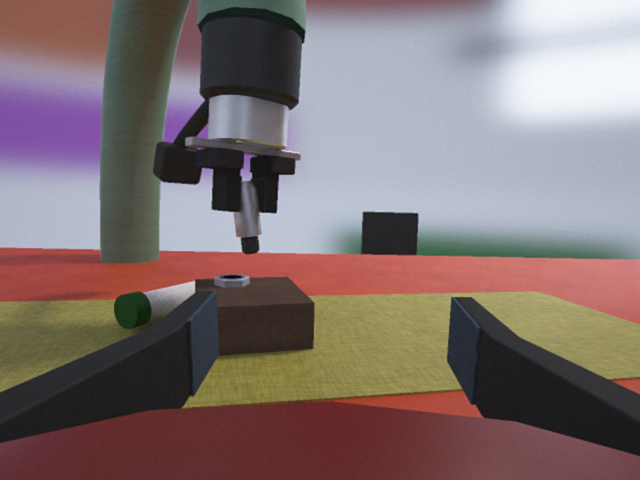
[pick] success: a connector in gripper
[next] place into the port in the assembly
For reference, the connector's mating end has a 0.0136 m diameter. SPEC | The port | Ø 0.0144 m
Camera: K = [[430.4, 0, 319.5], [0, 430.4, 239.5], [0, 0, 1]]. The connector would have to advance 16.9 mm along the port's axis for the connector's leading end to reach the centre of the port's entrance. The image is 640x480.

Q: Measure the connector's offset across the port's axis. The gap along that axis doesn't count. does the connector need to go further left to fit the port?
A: yes
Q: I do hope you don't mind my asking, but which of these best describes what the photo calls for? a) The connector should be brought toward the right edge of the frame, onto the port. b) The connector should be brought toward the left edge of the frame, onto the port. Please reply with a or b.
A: b
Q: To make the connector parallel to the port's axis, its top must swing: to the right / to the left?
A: right
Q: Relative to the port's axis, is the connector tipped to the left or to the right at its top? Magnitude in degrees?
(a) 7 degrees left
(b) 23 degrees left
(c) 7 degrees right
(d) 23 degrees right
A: a
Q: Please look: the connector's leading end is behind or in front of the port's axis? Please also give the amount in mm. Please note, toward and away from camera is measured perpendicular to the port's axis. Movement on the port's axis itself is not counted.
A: Hard to tell from this view: somewhere between 2.0 mm in front and 15.0 mm behind. I'd look again from closer, or from another side.
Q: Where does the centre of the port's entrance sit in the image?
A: (232, 277)
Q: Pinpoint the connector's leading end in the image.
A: (251, 252)
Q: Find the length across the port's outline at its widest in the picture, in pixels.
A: 20
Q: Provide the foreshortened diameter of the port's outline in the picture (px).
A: 4
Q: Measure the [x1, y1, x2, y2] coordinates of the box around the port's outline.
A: [222, 275, 242, 278]
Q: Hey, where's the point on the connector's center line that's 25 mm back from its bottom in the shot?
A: (247, 220)
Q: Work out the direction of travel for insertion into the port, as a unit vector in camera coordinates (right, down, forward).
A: [-0.03, 0.99, 0.11]
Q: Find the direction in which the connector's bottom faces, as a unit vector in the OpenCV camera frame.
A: [0.09, 0.98, 0.17]
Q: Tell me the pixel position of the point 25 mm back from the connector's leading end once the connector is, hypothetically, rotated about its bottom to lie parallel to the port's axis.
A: (251, 220)
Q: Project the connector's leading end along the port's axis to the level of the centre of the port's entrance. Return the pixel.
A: (250, 274)
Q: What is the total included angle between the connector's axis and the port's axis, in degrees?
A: 8
